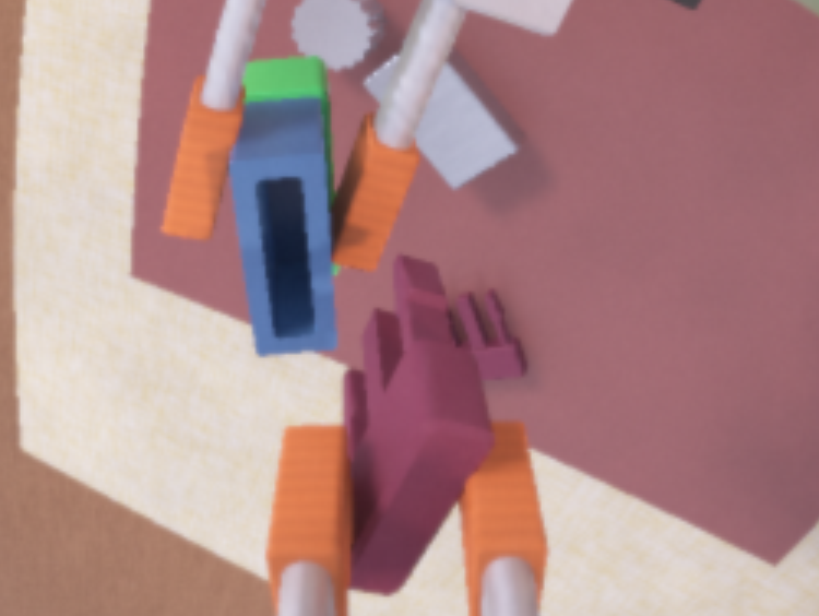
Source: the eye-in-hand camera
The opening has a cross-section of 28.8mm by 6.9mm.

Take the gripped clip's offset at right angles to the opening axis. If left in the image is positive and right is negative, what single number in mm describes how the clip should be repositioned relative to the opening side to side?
+14 mm

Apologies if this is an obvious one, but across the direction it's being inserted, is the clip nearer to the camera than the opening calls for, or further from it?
further

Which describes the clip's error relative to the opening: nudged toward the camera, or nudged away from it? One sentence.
It's nudged away from the camera.

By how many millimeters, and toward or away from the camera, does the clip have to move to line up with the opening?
9 mm toward the camera.

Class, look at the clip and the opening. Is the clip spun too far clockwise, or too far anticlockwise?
clockwise

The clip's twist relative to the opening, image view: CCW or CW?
CW

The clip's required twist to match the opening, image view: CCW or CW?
CCW

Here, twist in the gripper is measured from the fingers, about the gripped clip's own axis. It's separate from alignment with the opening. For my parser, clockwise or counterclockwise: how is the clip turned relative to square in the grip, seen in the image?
clockwise

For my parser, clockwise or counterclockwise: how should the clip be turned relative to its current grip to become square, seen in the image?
counterclockwise

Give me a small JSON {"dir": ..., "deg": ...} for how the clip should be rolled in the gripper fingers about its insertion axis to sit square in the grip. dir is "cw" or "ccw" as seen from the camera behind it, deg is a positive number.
{"dir": "ccw", "deg": 22}
